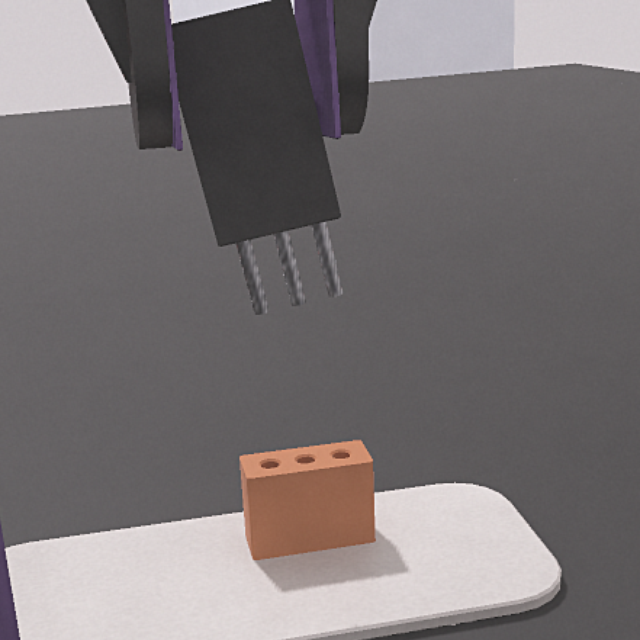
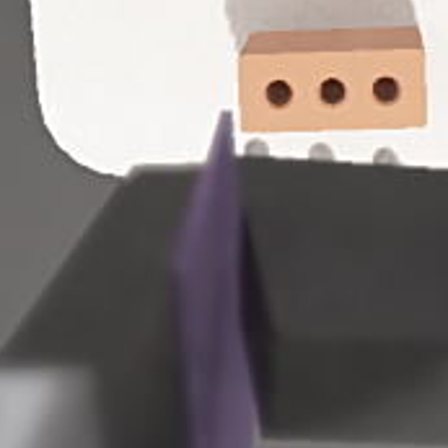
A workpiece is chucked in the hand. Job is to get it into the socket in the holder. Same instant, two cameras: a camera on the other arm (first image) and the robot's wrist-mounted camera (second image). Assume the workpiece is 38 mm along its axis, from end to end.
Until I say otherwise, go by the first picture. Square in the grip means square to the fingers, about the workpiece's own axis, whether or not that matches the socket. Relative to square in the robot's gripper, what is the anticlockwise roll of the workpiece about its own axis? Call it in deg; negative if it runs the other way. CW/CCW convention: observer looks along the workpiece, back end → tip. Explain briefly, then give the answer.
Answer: Across its tip, its midline runs from [255, 313] to [342, 292]
Square in the fingers, that would run from [255, 315] to [341, 291]
So it's rolled about 9° clockwise
Answer: -9
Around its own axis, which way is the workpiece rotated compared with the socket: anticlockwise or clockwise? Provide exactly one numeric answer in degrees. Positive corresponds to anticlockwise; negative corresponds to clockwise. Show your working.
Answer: Across its tip, its midline runs from [255, 313] to [342, 292]
Matched to the socket, that would run from [255, 315] to [341, 291]
So it's rolled about 9° clockwise
Answer: -9
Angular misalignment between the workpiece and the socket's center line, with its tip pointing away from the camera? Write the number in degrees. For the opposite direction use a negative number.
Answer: -1
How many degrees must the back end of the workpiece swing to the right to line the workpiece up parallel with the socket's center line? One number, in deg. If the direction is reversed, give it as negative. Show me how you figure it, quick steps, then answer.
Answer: Tip at [298, 303]
30 mm back along its center line: [242, 79]
If it were straight, that would be at [286, 73]
The difference has a component of 44.5 px to the left
At about 8.02 px/mm, that's 44.5 / 8.02 = 5.5 mm
Its back end leans asin(5.5 / 30) = 11° that way, so its tip points to the right
Answer: 11
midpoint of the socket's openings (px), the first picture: [305, 458]
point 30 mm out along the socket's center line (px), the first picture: [294, 251]
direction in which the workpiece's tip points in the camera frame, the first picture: [0.22, 0.92, 0.32]
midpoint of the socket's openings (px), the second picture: [332, 91]
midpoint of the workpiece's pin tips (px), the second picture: [320, 154]
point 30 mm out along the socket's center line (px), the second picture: [319, 181]
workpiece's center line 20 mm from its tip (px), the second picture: [365, 252]
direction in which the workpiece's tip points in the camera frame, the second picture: [-0.12, -0.26, 0.96]
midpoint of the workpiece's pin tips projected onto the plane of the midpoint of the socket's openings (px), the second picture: [329, 90]
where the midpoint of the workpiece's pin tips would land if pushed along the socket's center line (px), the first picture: [307, 458]
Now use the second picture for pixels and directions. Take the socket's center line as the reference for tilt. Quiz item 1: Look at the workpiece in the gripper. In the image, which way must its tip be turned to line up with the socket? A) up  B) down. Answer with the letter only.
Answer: B
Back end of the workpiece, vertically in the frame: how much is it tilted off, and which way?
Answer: 3°, down
